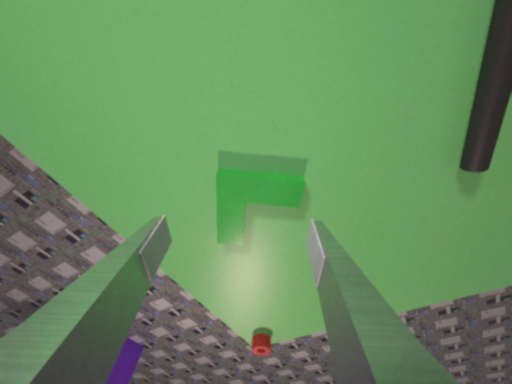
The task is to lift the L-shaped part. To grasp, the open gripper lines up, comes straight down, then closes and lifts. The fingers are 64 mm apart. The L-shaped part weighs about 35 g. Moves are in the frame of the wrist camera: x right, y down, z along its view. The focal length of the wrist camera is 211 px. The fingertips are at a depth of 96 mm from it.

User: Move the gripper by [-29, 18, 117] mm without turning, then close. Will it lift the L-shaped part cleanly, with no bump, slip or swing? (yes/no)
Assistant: yes

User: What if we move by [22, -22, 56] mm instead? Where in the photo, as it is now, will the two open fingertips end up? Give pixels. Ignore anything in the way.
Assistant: [230, 185] and [319, 187]
